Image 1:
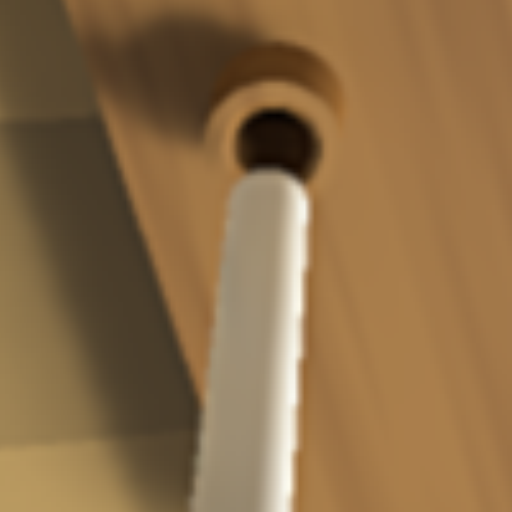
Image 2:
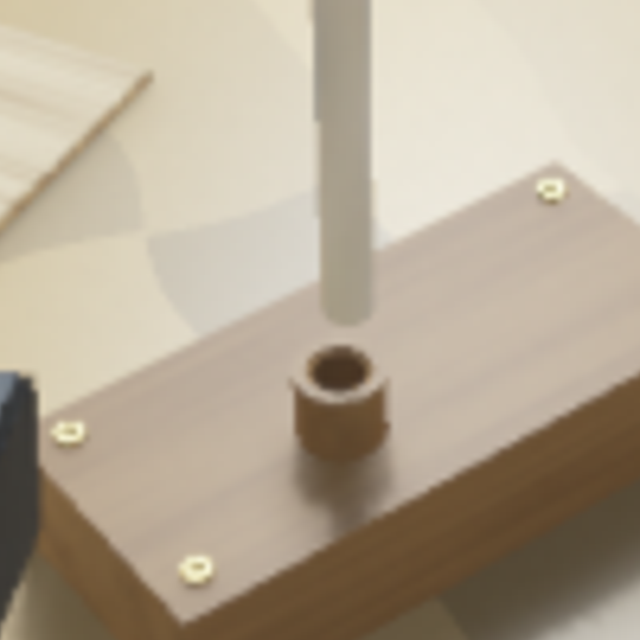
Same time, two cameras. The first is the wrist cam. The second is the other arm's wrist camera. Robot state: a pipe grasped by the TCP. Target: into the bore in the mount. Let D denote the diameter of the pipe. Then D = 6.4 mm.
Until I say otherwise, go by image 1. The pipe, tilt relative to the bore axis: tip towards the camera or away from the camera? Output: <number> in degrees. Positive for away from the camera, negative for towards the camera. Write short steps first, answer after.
Tip at (267, 206)
30 mm back along its center line: (253, 368)
If it were straight, that would be at (250, 360)
The difference has a component of 7.7 px away from the camera
At about 12.56 px/mm, that's 7.7 / 12.56 = 0.6 mm
Its tail end leans asin(0.6 / 30) = 1° that way, so its tip points towards the camera
So: -1
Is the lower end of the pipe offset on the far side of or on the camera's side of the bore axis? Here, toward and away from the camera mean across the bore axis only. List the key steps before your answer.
Image 1: tip at (267, 206), bore at (272, 148)
Image 2: tip at (347, 308), bore at (339, 369)
Let g be the gap along the axis, d the offset away from image 1's camera, and s the offset to the right in image 1
s ≈ 0.1 mm
In image 1 it looks 4.7 mm out along the axis: 0.35 g + 0.94 d = 4.7
In image 2 it looks 7.2 mm out along the axis: 0.73 g + 0.13 d + 0.67 s = 7.2
Solving: g = 9.5 mm, d = 1.5 mm
So: far side
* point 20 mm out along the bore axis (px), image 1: (262, 238)
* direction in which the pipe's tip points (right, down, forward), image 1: [0.12, -0.52, 0.85]
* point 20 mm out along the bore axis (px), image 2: (332, 244)
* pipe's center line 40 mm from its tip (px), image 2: (341, 30)
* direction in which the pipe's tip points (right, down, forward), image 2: [0.02, 0.73, 0.69]
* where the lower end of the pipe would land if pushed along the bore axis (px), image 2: (350, 366)
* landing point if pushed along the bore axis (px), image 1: (272, 165)
